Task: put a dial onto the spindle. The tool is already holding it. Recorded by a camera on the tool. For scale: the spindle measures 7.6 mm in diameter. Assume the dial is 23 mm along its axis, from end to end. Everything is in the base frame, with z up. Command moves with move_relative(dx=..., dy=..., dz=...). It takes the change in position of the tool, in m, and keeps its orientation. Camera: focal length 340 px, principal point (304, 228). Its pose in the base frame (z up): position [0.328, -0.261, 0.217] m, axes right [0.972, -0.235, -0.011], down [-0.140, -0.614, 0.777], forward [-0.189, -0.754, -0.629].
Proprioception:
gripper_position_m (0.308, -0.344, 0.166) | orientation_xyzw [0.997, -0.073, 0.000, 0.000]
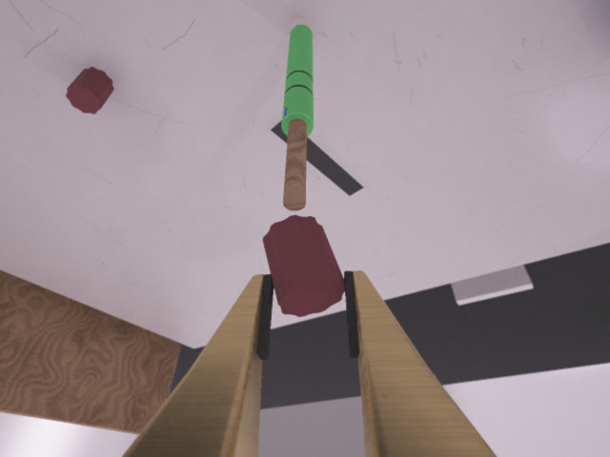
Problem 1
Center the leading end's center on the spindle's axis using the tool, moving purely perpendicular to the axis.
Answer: move_relative(dx=0.001, dy=0.004, dz=0.000)
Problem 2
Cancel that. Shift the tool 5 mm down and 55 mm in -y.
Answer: move_relative(dx=0.000, dy=-0.055, dz=-0.005)
